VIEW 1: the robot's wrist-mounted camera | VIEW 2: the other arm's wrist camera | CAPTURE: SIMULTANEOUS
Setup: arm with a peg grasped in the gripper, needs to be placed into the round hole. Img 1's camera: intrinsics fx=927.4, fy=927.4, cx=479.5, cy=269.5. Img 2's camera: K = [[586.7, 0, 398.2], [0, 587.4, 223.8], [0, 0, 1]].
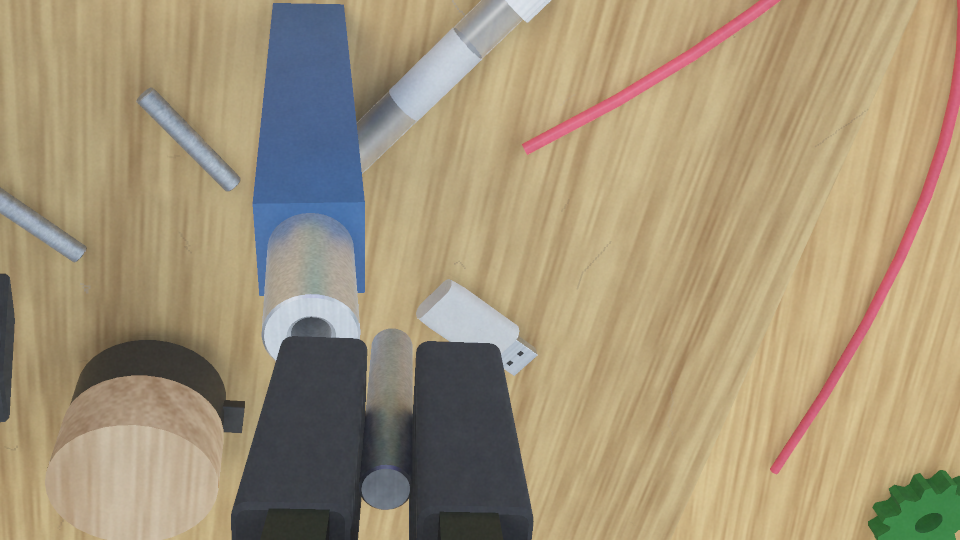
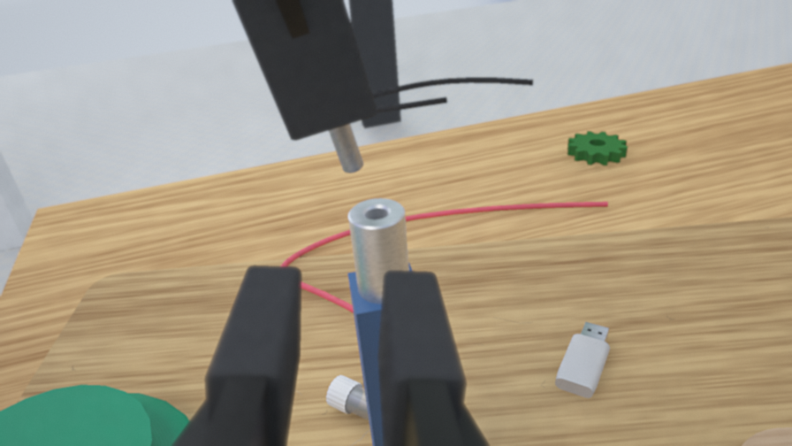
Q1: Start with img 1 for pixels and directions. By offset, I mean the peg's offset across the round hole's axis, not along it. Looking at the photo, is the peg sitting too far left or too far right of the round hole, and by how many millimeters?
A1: Too far right, 12.0 mm
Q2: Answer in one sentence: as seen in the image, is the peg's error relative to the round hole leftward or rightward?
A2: Its error is rightward.
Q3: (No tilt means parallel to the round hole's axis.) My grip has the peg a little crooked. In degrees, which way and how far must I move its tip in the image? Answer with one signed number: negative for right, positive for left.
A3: 5°
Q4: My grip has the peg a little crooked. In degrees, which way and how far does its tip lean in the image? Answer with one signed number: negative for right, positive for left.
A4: -5°
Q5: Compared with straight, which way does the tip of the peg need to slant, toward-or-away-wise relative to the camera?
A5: Toward the camera
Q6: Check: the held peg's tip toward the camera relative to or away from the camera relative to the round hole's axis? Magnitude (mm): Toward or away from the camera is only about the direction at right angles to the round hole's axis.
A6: 3.2 mm toward
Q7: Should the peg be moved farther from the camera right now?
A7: Yes
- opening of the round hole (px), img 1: (311, 336)
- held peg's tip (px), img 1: (392, 345)
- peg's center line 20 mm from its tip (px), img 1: (389, 415)
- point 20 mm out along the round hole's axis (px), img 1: (311, 423)
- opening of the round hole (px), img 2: (376, 212)
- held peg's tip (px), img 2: (353, 167)
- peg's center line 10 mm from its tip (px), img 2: (342, 137)
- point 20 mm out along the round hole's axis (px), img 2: (369, 143)
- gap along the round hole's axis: 8.1 mm
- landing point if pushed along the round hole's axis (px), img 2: (356, 193)
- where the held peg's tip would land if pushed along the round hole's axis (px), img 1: (388, 313)
